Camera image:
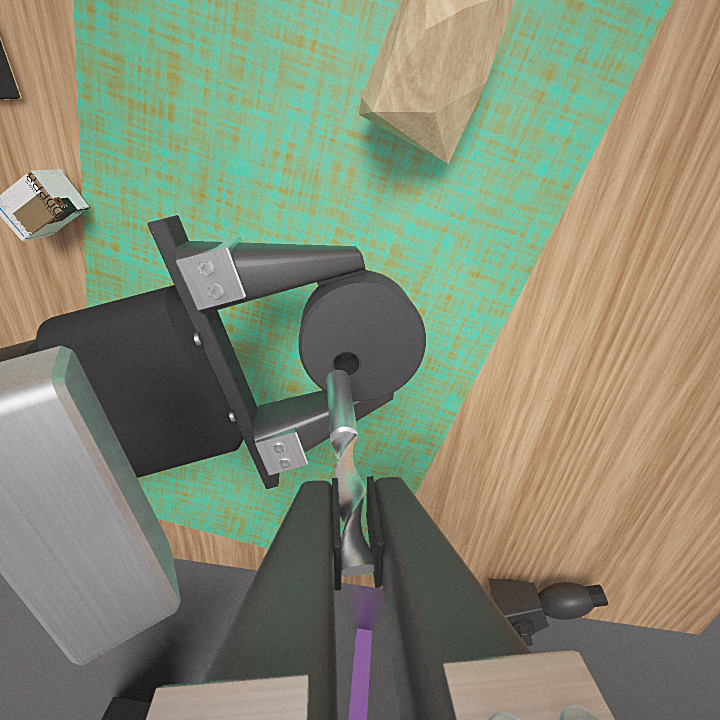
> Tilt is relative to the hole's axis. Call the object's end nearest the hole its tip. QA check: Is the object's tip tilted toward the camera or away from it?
The tip is tilted 7° toward the camera.

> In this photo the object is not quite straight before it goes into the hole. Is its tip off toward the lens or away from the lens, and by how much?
Toward the lens, 7°

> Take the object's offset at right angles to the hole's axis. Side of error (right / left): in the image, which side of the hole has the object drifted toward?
Left
